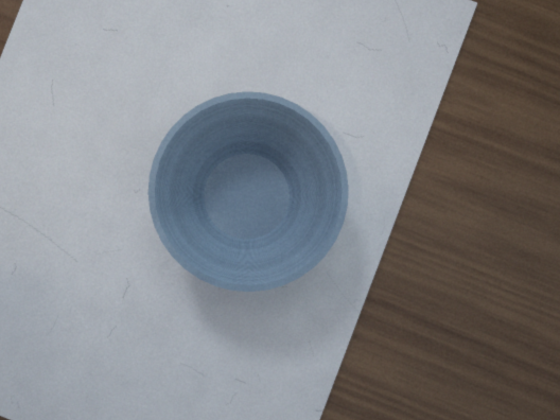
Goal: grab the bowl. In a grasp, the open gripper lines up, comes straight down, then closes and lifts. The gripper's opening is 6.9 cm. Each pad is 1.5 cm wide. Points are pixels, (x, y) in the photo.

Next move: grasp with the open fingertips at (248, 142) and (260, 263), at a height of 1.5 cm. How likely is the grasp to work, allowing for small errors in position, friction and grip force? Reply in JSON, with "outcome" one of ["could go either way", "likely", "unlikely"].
{"outcome": "unlikely"}
